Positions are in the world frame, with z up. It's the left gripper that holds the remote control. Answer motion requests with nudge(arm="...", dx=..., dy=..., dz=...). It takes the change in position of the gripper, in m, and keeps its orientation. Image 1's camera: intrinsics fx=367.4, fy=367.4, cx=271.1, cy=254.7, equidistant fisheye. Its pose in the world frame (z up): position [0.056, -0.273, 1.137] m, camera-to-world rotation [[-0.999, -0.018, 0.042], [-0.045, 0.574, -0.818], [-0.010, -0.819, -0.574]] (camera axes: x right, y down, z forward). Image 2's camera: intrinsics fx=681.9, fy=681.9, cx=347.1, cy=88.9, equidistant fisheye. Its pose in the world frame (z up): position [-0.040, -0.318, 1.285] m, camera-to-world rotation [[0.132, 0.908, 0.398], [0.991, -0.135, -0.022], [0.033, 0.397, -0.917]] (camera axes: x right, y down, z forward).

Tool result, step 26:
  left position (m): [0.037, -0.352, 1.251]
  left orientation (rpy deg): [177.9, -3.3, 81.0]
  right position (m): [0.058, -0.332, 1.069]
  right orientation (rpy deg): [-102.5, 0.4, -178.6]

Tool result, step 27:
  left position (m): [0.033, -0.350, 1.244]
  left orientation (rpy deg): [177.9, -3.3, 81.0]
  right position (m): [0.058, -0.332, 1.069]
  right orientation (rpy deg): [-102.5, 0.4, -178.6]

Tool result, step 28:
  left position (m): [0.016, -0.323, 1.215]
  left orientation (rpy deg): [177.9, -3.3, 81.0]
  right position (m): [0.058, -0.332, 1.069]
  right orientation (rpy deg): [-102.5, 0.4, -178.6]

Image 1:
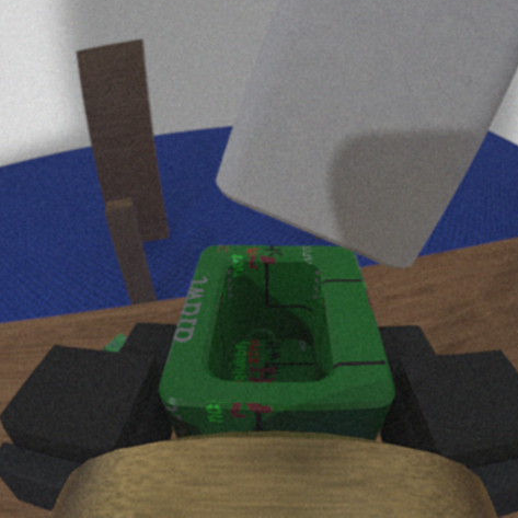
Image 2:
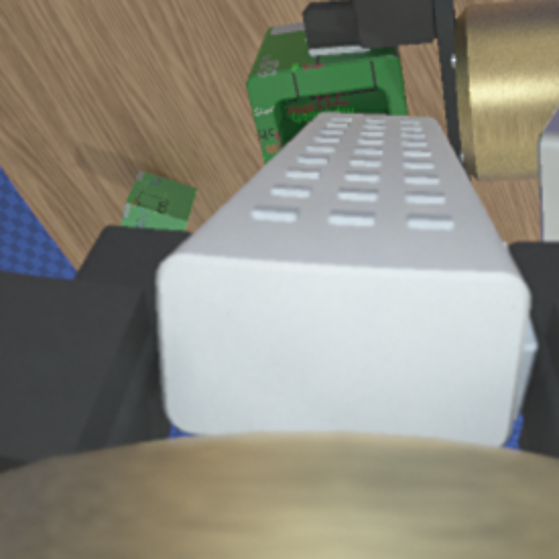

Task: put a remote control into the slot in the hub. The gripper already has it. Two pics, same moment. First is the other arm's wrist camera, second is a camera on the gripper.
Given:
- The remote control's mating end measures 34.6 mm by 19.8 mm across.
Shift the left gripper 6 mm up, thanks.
nudge(arm="left", dx=0.000, dy=0.000, dz=0.006)

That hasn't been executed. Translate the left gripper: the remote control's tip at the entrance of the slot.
nudge(arm="left", dx=0.008, dy=-0.012, dz=-0.034)
